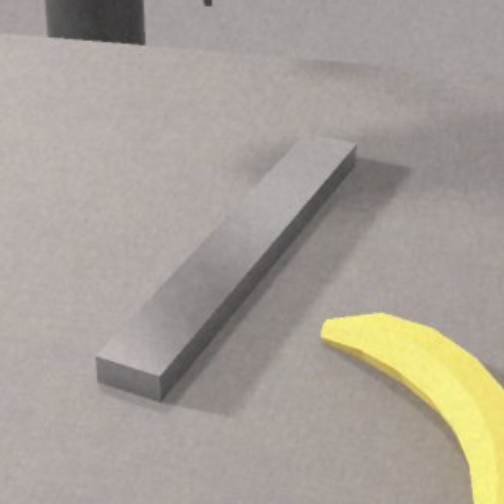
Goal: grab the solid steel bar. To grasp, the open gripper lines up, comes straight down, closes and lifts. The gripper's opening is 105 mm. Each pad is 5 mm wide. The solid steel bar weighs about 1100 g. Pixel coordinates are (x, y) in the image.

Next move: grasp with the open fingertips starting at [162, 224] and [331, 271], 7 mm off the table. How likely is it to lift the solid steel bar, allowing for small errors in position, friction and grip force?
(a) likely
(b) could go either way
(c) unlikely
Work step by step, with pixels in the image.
Way in: clear.
The fingers overlap it by 9 mm from their tips.
Width at the pads: 34 mm
Once gripped, the pads press on it head-on.
Weight: about 1100 g
Center of mass: [244, 246], 1 mm horizontally from the middle of where it's gripped
The pads can hold that.
Answer: a
